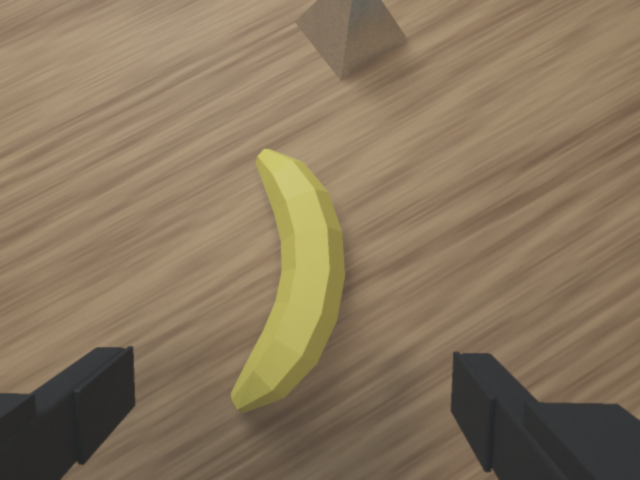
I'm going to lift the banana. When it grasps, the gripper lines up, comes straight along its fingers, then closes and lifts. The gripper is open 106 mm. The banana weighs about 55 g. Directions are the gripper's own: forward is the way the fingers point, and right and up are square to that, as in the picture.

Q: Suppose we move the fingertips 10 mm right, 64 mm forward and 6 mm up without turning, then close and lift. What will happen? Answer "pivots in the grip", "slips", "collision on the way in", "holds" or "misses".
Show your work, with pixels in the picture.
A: Open fingertips: (211, 308) and (437, 311)
Their height above the table: 7 mm
Way in: clear.
The fingers overlap it by 22 mm from their tips.
Width at the pads: 31 mm
Once gripped, the pads press on it about 5° from head-on.
Weight: about 55 g
Center of mass: (297, 272)
The pads can hold that.
Answer: holds

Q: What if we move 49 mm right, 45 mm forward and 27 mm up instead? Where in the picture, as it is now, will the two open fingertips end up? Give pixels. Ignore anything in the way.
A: (290, 273) and (541, 277)

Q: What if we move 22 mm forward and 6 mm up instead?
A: (157, 337) and (436, 342)

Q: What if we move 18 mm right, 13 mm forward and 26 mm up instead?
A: (198, 293) and (496, 297)

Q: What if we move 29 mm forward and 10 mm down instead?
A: (164, 371) and (429, 375)
